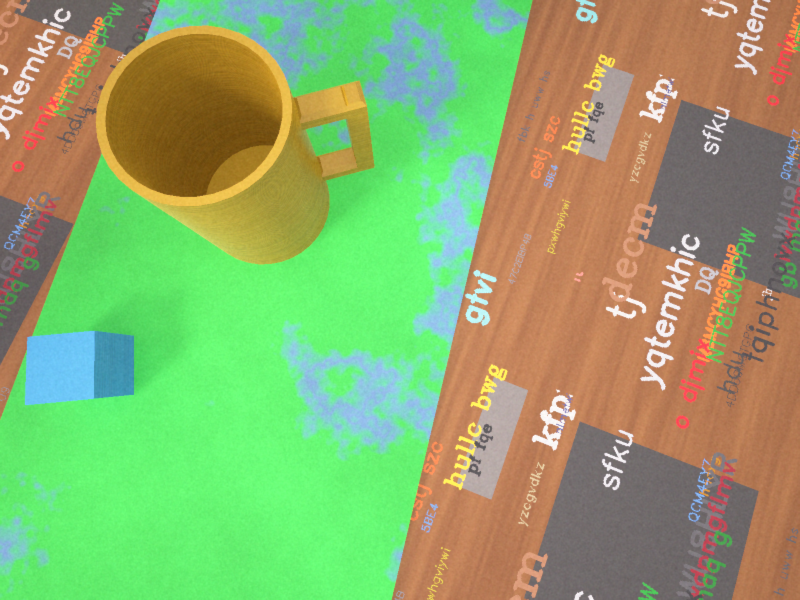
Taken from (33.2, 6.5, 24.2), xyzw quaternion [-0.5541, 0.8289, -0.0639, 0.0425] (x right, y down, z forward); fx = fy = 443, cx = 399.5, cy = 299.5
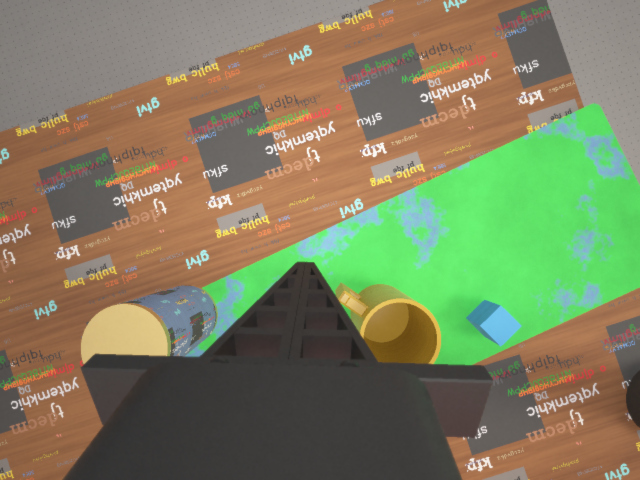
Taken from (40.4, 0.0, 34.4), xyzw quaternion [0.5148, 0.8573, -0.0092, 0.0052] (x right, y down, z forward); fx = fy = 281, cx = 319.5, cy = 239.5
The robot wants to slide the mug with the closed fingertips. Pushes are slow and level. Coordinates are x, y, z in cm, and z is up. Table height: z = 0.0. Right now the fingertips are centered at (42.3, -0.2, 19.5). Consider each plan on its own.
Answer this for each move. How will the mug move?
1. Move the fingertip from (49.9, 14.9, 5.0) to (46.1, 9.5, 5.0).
It slides, and turns clockwise by about 15° (seen from above).
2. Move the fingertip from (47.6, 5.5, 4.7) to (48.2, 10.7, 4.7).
It slides, and turns counterclockwise by about 30° (seen from above).
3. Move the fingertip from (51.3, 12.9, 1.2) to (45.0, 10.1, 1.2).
It slides, and turns counterclockwise by about 10° (seen from above).
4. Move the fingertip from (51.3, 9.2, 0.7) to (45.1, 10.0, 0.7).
It slides, and turns counterclockwise by about 15° (seen from above).
